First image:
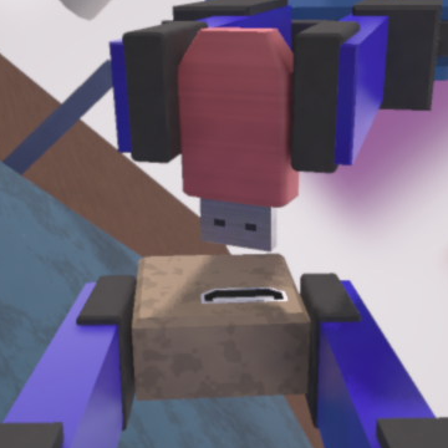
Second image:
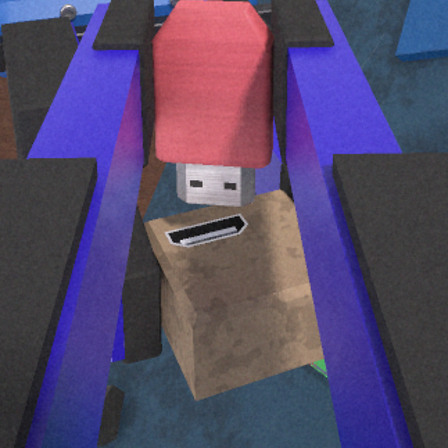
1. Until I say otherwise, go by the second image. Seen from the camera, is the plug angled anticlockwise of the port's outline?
No

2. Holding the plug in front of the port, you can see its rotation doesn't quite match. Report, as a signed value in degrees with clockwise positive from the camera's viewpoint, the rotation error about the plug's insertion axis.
+29.9 degrees

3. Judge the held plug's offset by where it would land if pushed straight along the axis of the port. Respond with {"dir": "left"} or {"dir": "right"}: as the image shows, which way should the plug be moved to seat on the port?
{"dir": "left"}

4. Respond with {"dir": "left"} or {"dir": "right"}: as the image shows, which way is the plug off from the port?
{"dir": "right"}

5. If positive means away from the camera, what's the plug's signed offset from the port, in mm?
-3.1 mm
